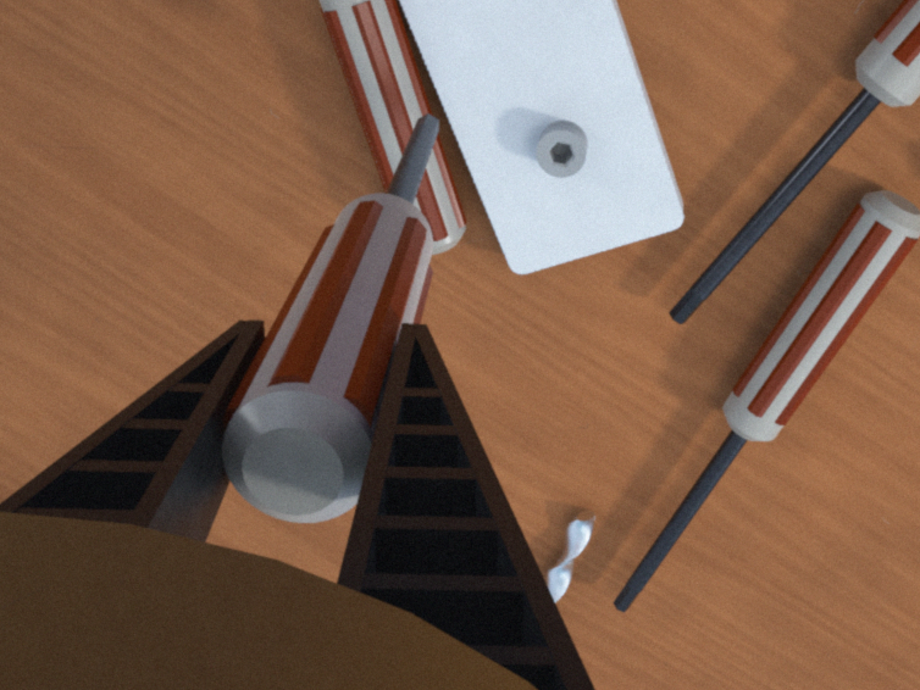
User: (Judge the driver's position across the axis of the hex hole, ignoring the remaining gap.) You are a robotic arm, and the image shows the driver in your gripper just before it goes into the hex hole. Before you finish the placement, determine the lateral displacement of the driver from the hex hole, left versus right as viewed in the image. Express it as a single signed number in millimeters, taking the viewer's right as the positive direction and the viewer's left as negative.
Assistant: -32.8 mm
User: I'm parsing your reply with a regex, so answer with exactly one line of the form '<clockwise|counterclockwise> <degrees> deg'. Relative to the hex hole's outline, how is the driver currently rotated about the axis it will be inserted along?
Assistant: clockwise 22 deg
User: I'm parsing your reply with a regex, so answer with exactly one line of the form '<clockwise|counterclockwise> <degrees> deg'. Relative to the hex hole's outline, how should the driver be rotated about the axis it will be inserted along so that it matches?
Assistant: counterclockwise 22 deg
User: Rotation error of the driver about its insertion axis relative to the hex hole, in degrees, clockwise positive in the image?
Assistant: +22
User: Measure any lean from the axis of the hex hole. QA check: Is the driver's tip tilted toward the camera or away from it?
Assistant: The tip is tilted 6° away from the camera.
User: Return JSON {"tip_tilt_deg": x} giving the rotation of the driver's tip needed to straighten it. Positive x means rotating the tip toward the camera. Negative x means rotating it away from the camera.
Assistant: {"tip_tilt_deg": 6}
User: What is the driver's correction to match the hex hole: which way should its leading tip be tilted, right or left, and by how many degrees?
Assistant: Right, 3 degrees
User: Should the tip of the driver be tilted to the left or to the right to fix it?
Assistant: The tip should be tilted to the right.
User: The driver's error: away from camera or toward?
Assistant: Toward the camera.
